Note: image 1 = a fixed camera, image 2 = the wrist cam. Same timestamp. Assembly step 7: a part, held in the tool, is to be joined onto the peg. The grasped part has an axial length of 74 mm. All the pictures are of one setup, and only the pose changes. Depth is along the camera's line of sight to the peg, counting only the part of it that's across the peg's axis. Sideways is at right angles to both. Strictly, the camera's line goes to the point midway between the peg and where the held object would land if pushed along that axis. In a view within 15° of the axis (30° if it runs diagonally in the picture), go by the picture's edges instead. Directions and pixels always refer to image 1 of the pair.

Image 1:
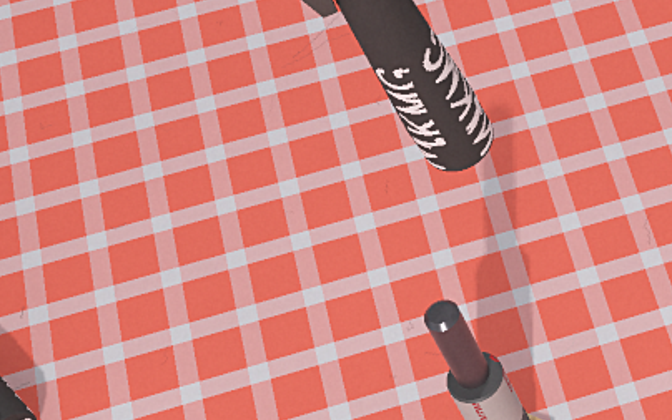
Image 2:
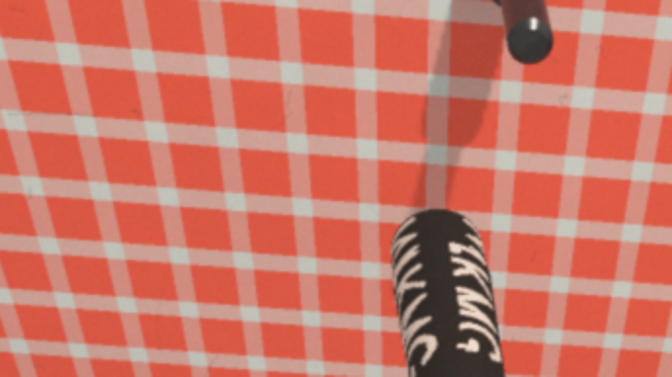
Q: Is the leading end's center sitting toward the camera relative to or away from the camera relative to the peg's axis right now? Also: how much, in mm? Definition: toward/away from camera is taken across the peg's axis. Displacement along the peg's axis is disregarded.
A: away, 26 mm

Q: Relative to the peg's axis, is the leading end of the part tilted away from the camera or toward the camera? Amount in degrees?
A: away, 5.2°

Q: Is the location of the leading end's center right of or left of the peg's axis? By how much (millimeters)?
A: right, 20 mm

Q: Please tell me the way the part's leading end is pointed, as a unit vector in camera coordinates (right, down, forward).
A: [0.19, 0.47, 0.86]

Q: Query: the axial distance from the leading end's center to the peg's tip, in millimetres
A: 19 mm

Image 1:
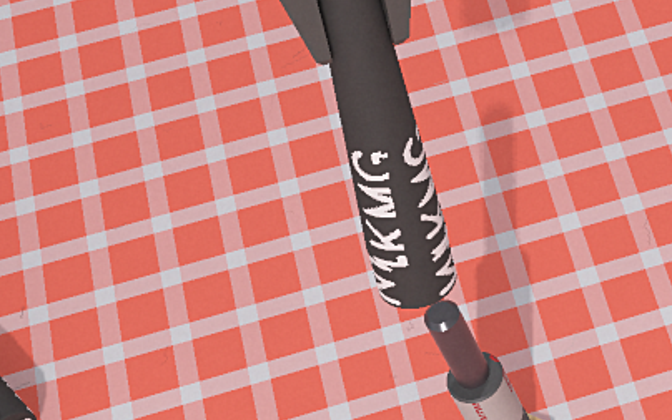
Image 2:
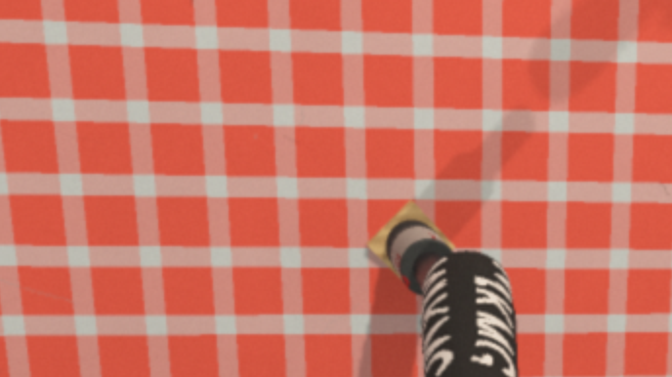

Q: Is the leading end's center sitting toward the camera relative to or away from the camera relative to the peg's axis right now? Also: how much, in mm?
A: toward, 4 mm

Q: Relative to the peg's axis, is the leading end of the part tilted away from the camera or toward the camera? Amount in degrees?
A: toward, 11.3°

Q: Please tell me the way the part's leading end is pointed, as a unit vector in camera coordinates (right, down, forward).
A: [0.08, 0.77, 0.63]

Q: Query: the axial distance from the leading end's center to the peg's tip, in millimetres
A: 19 mm
